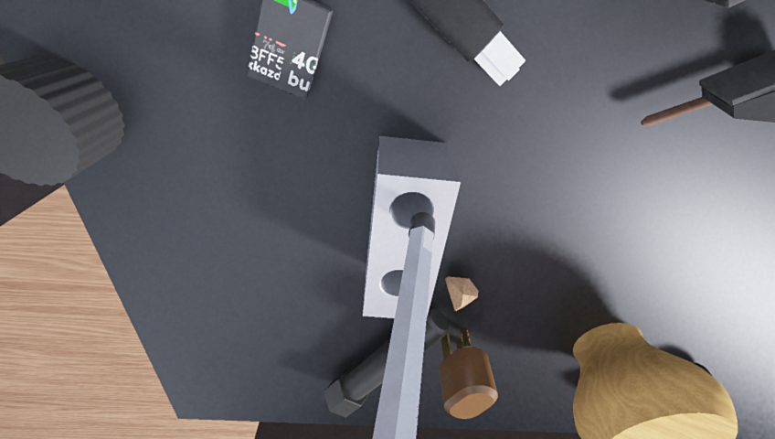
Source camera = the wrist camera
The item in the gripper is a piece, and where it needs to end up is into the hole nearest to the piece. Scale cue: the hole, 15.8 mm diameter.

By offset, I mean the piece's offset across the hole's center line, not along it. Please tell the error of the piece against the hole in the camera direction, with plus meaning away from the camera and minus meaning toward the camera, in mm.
+4.1 mm
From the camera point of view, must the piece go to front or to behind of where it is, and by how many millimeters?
To front, 4.1 mm
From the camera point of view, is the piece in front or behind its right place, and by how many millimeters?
Behind, 4.1 mm
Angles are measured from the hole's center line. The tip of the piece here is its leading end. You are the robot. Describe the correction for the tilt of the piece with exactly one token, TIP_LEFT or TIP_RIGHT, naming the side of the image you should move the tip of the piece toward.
TIP_LEFT
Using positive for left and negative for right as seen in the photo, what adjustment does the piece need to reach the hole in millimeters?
+3.8 mm
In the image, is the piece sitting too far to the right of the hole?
Yes
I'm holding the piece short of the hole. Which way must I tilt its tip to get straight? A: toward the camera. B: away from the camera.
A
